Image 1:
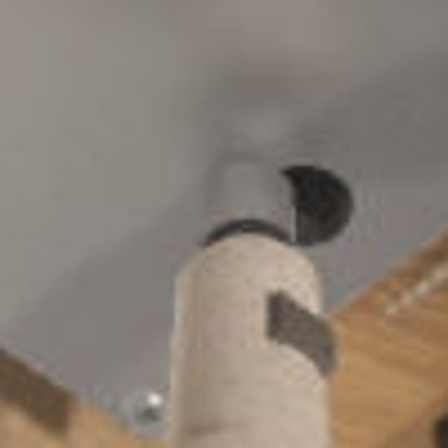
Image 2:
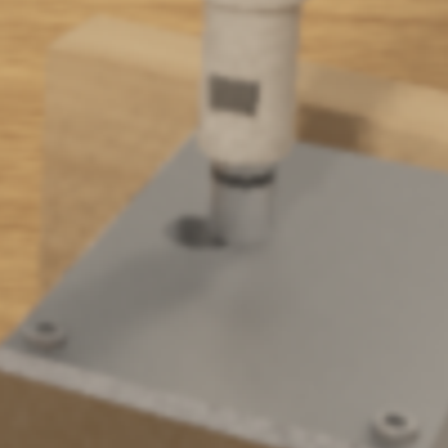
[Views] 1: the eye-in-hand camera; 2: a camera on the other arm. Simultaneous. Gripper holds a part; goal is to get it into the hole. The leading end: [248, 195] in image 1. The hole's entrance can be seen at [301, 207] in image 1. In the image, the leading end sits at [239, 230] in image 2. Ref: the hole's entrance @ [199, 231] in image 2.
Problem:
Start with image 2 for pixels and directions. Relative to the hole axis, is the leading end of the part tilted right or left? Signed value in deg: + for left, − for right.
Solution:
-1
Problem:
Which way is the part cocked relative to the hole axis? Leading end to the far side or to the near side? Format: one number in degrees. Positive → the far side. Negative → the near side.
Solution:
1
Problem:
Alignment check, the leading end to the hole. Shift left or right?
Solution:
left
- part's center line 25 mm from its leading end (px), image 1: [248, 419]
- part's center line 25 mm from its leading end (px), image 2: [250, 42]
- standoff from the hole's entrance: 0 mm
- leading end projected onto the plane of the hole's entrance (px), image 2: [239, 232]
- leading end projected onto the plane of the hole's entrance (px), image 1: [248, 193]
